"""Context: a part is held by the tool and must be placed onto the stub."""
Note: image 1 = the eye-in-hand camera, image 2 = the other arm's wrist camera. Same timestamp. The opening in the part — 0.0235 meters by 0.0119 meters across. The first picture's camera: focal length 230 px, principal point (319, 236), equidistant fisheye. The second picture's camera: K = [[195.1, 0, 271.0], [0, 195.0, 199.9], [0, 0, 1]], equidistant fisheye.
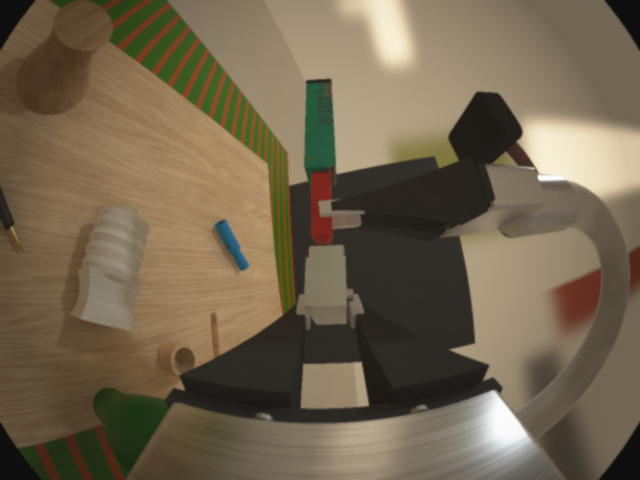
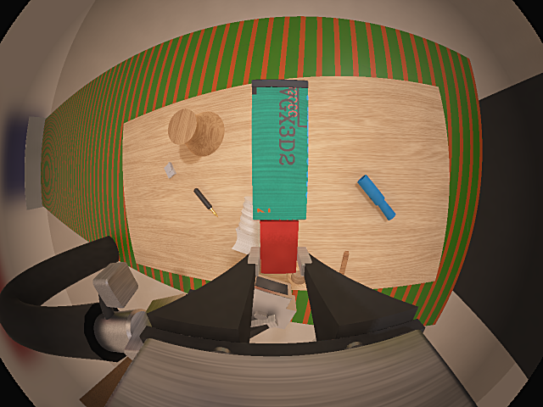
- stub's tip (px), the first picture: (322, 241)
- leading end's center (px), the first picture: (328, 258)
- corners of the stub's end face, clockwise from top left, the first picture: (315, 238), (328, 238), (329, 244), (317, 244)
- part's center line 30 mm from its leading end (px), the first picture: (328, 311)
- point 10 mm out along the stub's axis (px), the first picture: (322, 258)
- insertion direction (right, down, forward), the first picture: [-0.01, -0.98, 0.20]
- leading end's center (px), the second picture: (272, 285)
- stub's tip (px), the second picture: (278, 270)
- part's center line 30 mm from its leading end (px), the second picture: (258, 312)
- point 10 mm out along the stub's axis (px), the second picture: (278, 282)
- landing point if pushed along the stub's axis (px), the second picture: (272, 273)
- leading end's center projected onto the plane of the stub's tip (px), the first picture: (328, 240)
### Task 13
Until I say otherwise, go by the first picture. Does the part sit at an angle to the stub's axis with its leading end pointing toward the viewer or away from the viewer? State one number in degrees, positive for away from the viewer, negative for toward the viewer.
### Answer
20.0
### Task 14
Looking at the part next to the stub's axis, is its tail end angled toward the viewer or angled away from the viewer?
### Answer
toward
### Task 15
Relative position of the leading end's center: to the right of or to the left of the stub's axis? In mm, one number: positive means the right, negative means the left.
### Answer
3.3
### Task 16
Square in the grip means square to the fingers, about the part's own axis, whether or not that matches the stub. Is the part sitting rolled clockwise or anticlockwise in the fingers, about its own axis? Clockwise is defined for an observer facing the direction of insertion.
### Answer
anticlockwise
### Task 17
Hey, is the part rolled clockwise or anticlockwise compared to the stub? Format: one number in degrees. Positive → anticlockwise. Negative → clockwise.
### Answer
1.8
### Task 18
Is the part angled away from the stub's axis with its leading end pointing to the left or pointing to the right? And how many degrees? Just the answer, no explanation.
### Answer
right, 1.0°
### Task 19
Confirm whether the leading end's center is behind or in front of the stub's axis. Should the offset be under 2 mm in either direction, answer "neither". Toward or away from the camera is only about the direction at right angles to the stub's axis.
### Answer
in front
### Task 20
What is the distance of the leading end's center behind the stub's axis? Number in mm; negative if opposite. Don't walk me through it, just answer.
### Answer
-4.3
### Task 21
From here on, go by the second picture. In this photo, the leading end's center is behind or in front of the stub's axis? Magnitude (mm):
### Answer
in front, 3.6 mm
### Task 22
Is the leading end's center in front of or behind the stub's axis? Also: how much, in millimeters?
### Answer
in front, 3.6 mm
